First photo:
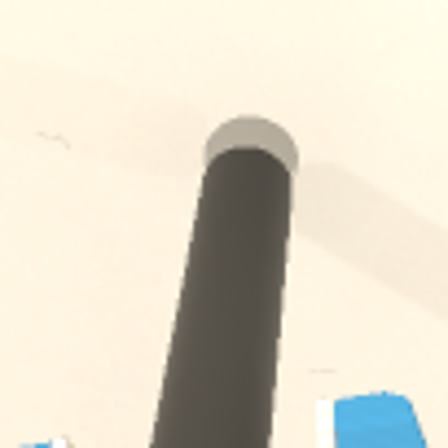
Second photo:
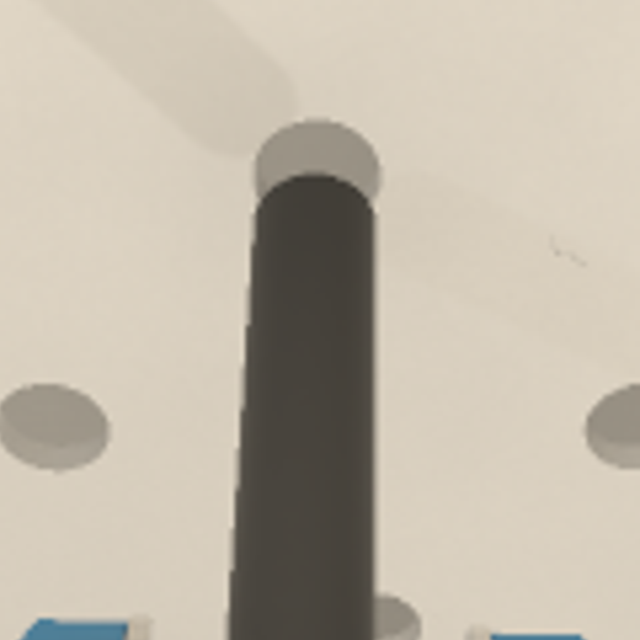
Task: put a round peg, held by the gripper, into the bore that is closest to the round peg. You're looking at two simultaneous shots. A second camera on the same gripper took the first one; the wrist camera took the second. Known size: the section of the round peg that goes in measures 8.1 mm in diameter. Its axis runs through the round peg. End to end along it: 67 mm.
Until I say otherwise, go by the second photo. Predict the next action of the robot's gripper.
It's lined up and straight, so guide it straight in.
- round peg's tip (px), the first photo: [247, 187]
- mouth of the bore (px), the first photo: [251, 159]
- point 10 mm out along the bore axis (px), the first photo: [243, 212]
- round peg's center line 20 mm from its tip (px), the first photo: [229, 310]
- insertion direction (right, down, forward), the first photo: [0.10, -0.33, 0.94]
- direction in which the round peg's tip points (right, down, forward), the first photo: [0.10, -0.33, 0.94]
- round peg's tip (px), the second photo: [314, 226]
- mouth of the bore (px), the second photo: [316, 176]
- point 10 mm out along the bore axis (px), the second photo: [314, 268]
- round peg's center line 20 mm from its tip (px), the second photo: [308, 429]
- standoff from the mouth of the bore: 5 mm
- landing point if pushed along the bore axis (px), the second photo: [316, 176]
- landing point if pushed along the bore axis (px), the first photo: [251, 159]

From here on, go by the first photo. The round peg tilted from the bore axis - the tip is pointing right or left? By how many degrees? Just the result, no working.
0 degrees
